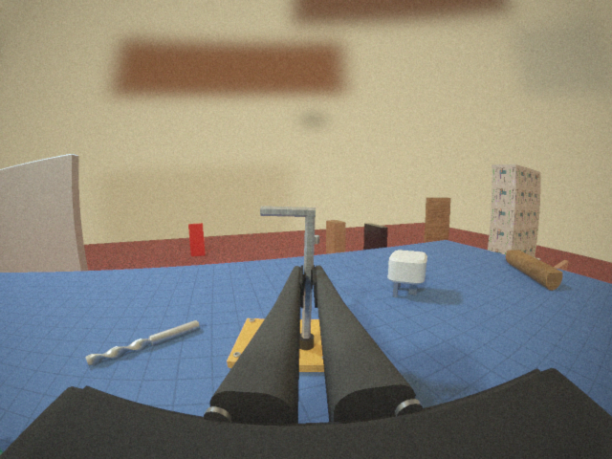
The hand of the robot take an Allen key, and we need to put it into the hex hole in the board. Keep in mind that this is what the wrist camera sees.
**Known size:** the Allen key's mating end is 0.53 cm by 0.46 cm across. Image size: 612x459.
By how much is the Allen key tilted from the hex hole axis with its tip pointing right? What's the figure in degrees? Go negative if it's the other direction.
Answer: -2

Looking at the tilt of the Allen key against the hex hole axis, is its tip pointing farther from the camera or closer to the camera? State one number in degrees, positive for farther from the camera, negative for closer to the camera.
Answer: 0

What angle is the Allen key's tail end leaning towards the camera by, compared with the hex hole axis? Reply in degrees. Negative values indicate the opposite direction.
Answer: 0

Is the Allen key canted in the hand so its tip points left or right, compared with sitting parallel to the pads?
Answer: Left

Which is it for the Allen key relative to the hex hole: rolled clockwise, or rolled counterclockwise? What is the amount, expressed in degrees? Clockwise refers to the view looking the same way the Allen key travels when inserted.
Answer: Can't tell exactly from this view: somewhere between 44 degrees clockwise and 9 degrees counterclockwise. A closer look or another angle would help.

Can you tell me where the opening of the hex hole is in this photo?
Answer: [305, 336]

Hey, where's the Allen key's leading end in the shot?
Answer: [305, 337]

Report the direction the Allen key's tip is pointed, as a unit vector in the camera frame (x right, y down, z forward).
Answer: [-0.03, 0.99, 0.16]

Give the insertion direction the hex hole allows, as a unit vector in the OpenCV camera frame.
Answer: [0.01, 0.99, 0.16]

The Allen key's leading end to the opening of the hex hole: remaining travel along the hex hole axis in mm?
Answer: 1.9 mm

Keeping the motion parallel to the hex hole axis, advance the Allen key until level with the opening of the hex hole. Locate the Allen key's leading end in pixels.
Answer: [306, 339]

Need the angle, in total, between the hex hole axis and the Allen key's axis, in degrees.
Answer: 2 degrees
